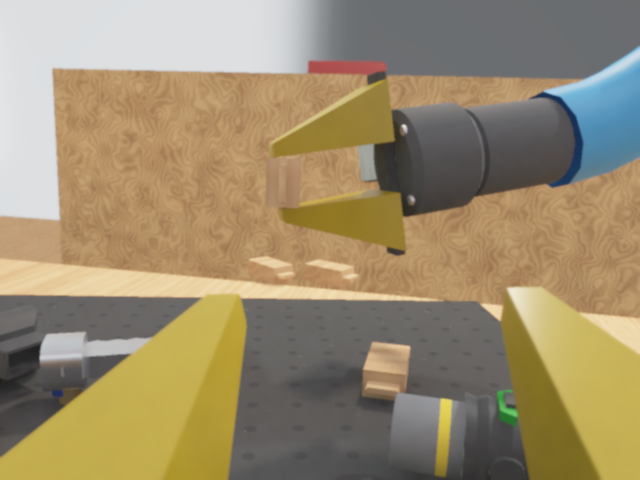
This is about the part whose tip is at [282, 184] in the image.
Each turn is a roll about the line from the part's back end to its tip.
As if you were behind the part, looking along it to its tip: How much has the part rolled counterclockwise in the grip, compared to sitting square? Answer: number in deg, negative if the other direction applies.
+10
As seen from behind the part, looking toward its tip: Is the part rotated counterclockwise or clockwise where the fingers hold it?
Counterclockwise
